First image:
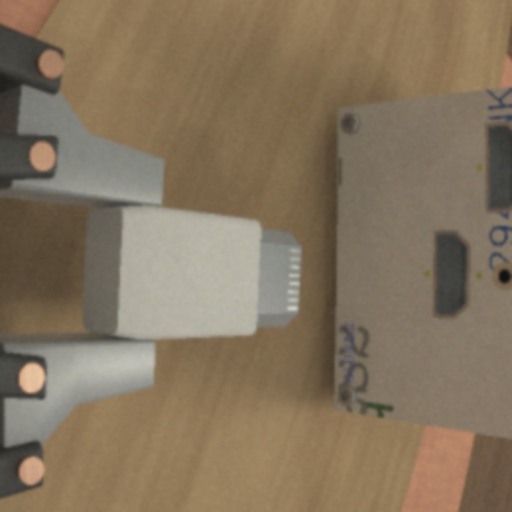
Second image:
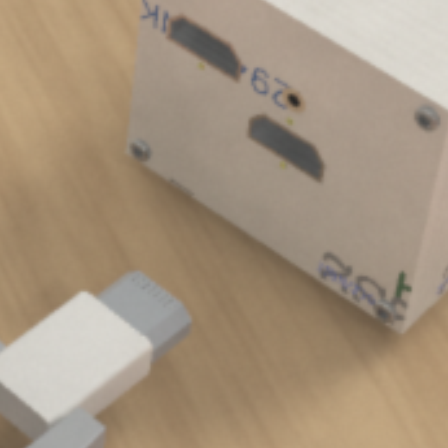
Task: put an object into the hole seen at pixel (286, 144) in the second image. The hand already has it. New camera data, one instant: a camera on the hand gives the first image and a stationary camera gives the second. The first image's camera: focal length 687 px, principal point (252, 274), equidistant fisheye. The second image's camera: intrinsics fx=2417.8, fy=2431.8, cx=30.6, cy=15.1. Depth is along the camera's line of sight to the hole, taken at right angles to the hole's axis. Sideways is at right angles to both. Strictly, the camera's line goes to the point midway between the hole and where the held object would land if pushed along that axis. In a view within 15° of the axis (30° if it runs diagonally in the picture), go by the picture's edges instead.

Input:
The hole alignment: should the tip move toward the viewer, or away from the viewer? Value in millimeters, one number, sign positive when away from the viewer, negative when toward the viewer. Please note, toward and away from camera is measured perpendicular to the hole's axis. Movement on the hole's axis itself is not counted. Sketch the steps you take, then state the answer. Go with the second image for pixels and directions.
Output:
The second image: tip at (159, 298), hole at (286, 144)
The first image: tip at (286, 279), hole at (451, 274)
Let g be the gap along the axis, d the offset away from the second image's camera, and s the offset downward in the second image
s ≈ 8.9 mm
In the second image it looks 49.0 mm out along the axis: 0.79 g + 0.61 d - 0.01 s = 49.0
In the first image it looks -0.4 mm across the axis (down is positive): -0.51 d + 0.86 s = -0.4
Solving: g = 49.9 mm, d = 15.8 mm
Answer: -15.8
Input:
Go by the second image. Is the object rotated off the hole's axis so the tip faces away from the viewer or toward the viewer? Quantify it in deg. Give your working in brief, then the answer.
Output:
If it were straight, the object would be seen about 57° from end-on
It's seen about 58° from end-on
Its back end leans 58 - 57 = 1° away from the viewer, so its tip points toward the viewer
Answer: Toward, 1°
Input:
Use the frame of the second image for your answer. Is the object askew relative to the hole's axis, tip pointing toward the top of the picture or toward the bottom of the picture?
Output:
Down
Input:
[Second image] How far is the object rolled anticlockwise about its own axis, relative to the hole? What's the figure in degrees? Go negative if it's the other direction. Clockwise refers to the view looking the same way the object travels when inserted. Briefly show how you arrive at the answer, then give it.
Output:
Across its tip, its midline runs from (128, 274) to (191, 322)
Matched to the hole, that would run from (128, 274) to (191, 322)
So it's rolled about 0°
Answer: 0
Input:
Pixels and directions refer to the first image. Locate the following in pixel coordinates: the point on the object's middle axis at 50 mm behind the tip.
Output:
(108, 270)
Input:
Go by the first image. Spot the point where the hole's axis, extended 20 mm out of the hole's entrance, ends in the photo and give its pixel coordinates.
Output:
(417, 276)
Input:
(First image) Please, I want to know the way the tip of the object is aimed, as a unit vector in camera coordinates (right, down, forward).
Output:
[0.67, 0.04, 0.74]
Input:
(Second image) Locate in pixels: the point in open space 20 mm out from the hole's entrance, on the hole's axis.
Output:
(238, 184)
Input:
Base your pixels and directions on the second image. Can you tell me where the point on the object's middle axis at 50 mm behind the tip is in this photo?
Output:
(19, 405)
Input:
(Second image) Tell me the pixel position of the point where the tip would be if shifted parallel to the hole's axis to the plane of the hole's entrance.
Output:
(280, 194)
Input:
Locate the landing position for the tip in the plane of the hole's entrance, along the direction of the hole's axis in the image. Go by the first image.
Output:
(395, 275)
